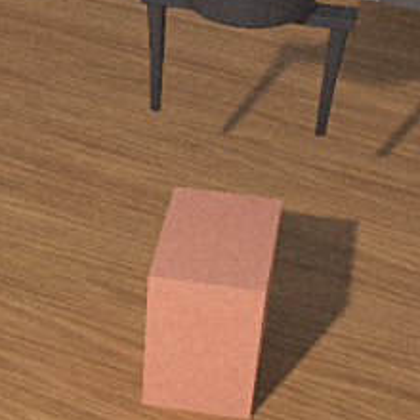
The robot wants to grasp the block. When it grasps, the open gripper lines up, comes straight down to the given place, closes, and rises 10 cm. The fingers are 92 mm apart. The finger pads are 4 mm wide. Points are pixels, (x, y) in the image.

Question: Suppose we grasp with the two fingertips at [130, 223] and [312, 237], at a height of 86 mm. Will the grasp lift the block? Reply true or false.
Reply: false
